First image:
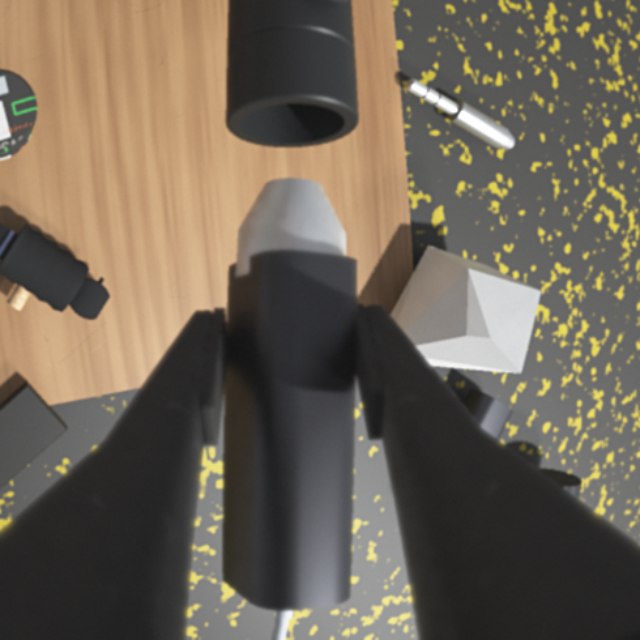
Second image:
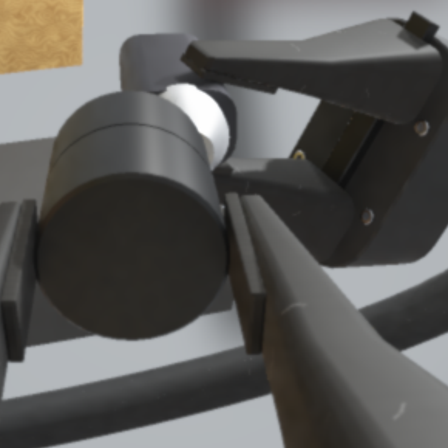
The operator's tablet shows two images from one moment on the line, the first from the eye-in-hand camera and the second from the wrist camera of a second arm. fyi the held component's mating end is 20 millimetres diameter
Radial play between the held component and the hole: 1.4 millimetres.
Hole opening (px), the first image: [292, 124]
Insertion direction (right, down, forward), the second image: [0.06, 0.46, -0.89]
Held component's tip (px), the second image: [189, 153]
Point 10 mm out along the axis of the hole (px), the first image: [293, 167]
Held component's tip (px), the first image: [293, 186]
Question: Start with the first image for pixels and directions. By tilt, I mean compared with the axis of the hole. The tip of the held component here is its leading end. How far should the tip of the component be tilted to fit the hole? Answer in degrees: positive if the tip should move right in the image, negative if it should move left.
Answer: -3.2°
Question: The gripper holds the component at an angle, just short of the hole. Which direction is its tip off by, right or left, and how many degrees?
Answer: Right, 3.2 degrees
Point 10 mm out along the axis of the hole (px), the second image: [128, 143]
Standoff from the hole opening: 19 mm
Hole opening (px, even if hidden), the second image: [129, 164]
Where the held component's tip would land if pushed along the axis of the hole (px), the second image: [196, 193]
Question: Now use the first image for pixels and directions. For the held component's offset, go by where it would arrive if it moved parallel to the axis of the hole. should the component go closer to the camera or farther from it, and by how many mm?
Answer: farther from the camera, 14 mm
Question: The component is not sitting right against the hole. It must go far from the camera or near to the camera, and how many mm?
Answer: Far from the camera, by 14 mm.
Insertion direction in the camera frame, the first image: [-0.04, -0.99, 0.11]
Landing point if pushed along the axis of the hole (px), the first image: [290, 97]
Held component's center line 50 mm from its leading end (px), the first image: [286, 455]
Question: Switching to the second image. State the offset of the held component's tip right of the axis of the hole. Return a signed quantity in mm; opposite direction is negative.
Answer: 12
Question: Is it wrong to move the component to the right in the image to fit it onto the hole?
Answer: Yes
